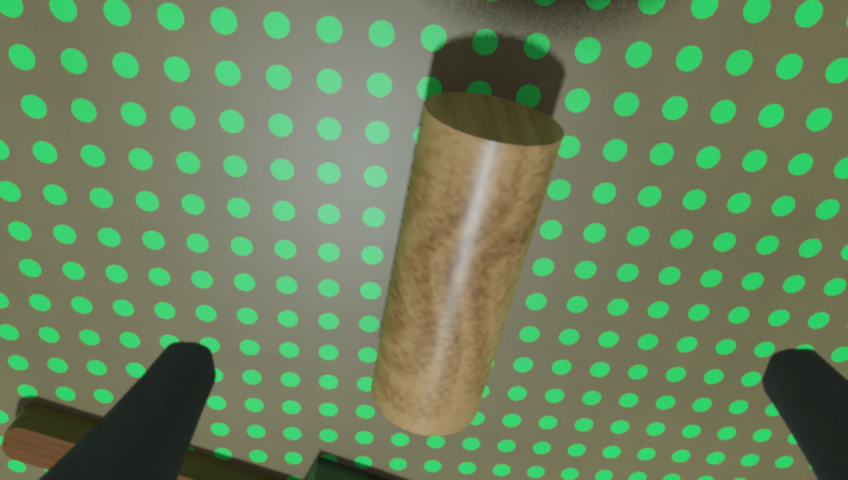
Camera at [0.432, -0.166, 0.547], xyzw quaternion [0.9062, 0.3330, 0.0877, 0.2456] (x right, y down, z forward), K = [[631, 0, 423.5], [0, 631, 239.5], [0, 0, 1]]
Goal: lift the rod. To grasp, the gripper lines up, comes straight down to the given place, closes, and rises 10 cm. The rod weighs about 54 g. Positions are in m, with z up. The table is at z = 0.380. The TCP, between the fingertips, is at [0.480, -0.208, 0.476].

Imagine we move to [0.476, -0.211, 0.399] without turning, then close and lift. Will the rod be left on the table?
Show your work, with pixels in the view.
Open fingertips: [284, 156] and [604, 160]
Their height above the table: 0.019 m
Way in: clear.
The fingers overlap it by 0.016 m from their tips.
Width at the pads: 0.034 m
Once gripped, the pads press on it about 5° from head-on.
Weight: about 54 g
Center of mass: [455, 272], 0.036 m horizontally from the middle of where it's gripped
The pads can hold that.
Answer: No.

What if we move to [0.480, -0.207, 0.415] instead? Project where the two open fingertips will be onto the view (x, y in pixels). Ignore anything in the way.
[293, 182] and [645, 186]

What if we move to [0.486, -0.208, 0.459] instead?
[276, 316] and [742, 321]

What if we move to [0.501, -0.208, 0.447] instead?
[350, 318] and [761, 322]

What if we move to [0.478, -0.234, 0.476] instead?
[124, 453] and [623, 459]

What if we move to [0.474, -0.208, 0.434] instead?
[253, 209] and [653, 214]
